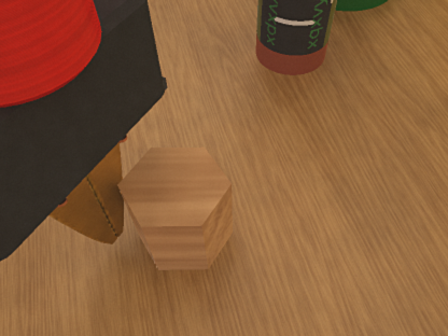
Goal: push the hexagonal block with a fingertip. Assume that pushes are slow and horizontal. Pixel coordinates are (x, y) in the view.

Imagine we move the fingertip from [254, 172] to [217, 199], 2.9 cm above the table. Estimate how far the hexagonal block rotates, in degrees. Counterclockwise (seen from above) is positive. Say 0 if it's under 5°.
-21
